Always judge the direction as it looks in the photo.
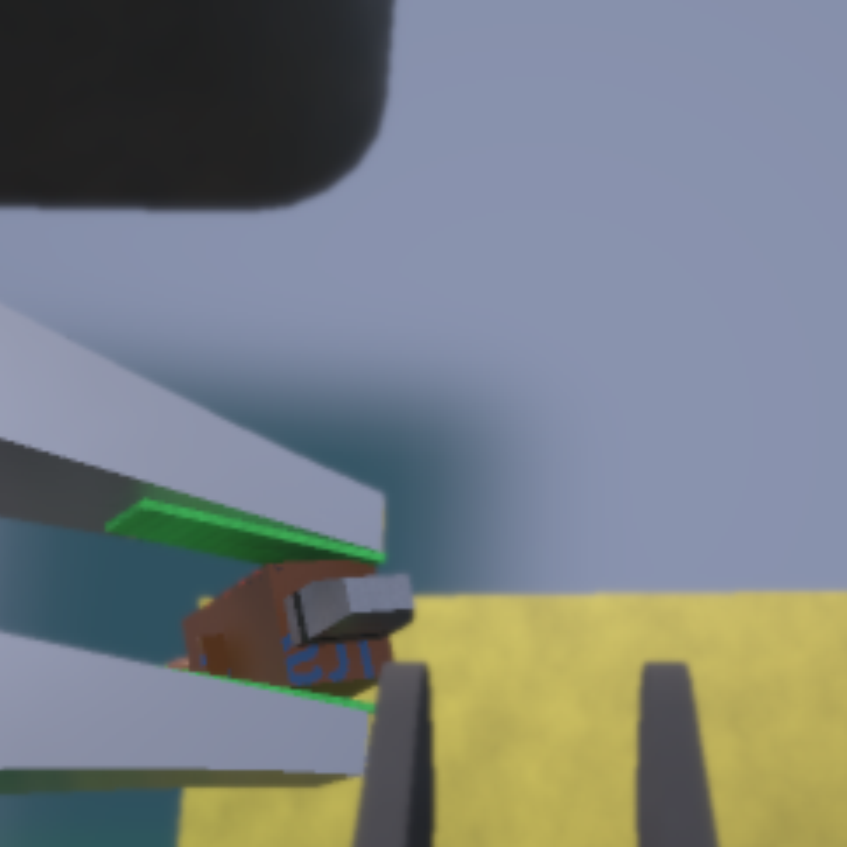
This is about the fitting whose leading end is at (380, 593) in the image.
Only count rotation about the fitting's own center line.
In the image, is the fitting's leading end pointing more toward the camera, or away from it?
Toward
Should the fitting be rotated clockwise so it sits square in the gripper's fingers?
Yes
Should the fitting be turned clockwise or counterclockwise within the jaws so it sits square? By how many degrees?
Clockwise, 15 degrees
